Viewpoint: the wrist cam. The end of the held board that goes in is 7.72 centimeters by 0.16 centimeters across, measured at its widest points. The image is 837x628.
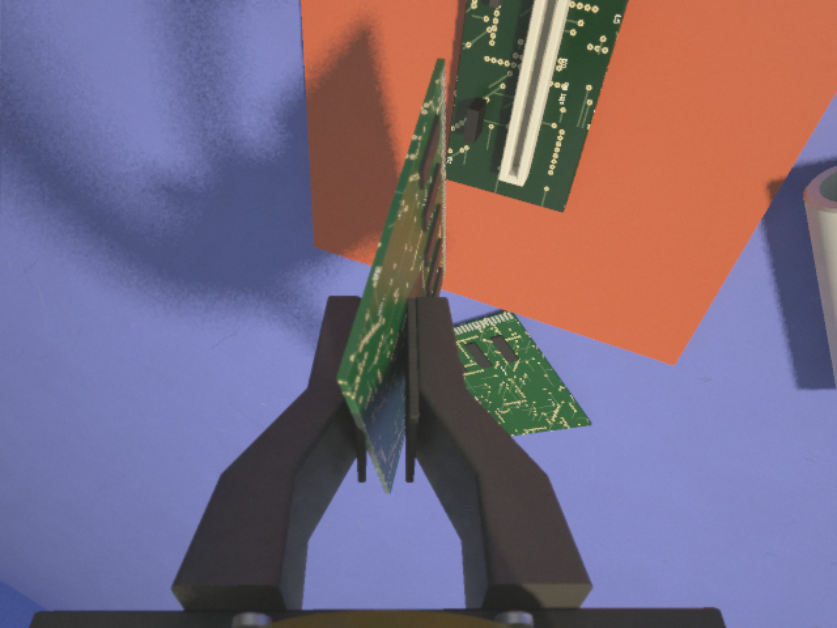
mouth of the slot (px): [539, 47]
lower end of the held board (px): [442, 185]
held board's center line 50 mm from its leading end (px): [394, 363]
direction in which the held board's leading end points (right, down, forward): [0.23, -0.86, 0.46]
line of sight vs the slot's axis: 22°
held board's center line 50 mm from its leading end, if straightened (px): [356, 312]
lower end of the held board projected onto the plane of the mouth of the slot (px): [484, 124]
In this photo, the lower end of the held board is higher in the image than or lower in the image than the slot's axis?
lower
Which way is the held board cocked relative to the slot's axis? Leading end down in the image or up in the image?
up
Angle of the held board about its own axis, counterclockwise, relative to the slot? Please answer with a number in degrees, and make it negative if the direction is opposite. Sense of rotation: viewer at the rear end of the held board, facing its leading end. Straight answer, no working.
2
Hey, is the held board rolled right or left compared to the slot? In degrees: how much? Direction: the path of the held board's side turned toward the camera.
left, 2°
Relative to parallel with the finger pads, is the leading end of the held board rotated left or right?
right
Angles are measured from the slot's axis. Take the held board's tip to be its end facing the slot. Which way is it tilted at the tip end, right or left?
left
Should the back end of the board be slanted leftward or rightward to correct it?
It should be slanted leftward.
